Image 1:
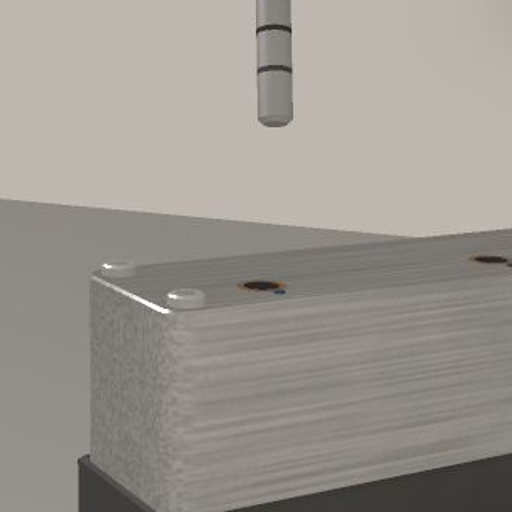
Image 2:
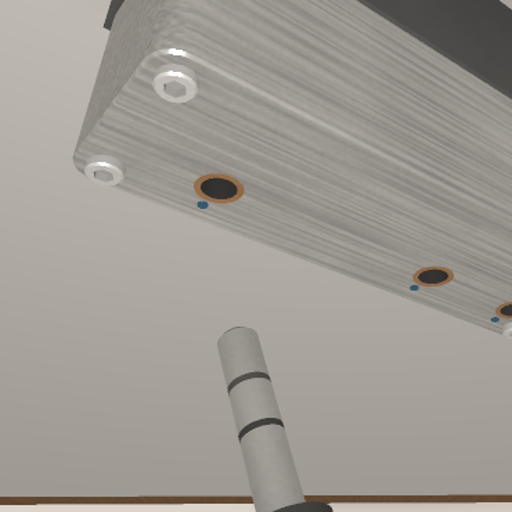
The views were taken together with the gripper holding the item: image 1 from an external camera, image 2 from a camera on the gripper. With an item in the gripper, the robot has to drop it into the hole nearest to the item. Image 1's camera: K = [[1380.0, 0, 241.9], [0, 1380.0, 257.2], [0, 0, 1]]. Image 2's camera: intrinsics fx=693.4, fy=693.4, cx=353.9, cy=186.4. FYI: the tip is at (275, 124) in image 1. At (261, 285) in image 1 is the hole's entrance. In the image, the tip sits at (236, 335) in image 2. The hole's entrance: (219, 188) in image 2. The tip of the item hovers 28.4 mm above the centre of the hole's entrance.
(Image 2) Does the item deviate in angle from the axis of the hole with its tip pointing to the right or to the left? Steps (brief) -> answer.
Tip at (236, 335)
20 mm back along its center line: (266, 454)
If it were straight, that would be at (222, 470)
The difference has a component of 40.8 px to the right
At about 7.36 px/mm, that's 40.8 / 7.36 = 5.5 mm
Its rear end leans asin(5.5 / 20) = 16° that way, so its tip points to the left
Answer: Left
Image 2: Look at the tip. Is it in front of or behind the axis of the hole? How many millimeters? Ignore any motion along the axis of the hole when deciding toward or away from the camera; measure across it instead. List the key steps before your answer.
Image 2: tip at (236, 335), hole at (219, 188)
Image 1: tip at (275, 124), hole at (261, 285)
Let g be the gap along the axis, d the offset away from image 2's camera, and s the offset to the right in image 2
s ≈ 5.6 mm
In image 2 it looks 22.3 mm out along the axis: 0.81 g + 0.58 d - 0.02 s = 22.3
In image 1 it looks 1.8 mm across the axis (right is positive): 0.85 d + 0.53 s = 1.8
Solving: g = 28.7 mm, d = -1.4 mm
Answer: In front, 1.4 mm
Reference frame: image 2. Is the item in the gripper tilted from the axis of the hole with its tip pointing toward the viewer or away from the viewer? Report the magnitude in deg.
Away, 13°
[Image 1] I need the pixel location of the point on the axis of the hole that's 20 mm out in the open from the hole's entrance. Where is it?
(264, 175)
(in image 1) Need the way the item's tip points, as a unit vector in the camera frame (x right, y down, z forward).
[0.01, 0.99, -0.15]
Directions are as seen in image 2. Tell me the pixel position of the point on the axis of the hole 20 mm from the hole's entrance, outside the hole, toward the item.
(205, 288)
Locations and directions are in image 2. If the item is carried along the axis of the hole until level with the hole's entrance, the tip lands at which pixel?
(250, 188)
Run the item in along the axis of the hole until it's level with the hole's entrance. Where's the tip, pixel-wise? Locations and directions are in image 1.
(271, 279)
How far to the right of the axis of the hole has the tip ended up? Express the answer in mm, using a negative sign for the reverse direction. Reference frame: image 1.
1.8
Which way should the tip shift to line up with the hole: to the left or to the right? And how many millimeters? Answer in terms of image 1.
Left, 1.8 mm
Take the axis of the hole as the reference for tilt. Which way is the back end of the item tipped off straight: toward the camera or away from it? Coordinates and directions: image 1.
The back end is tipped away from the camera.
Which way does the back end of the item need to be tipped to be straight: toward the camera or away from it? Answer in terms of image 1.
The back end needs to be tipped toward the camera.
